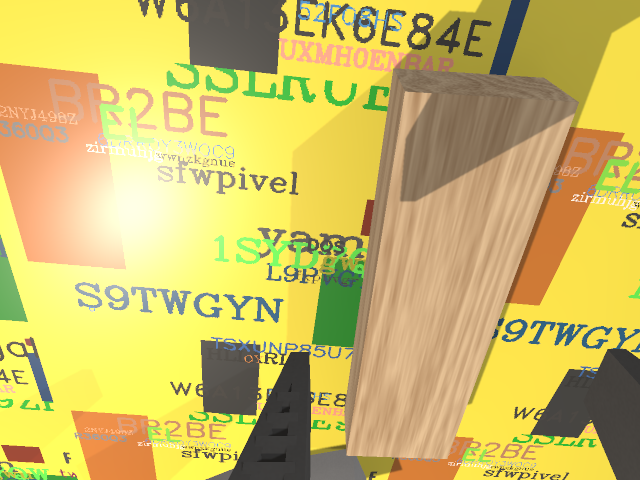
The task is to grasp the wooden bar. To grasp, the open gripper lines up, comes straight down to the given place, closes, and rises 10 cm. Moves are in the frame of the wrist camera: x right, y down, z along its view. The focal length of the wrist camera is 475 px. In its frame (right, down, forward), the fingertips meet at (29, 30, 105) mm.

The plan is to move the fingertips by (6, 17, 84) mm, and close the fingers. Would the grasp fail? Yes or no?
No
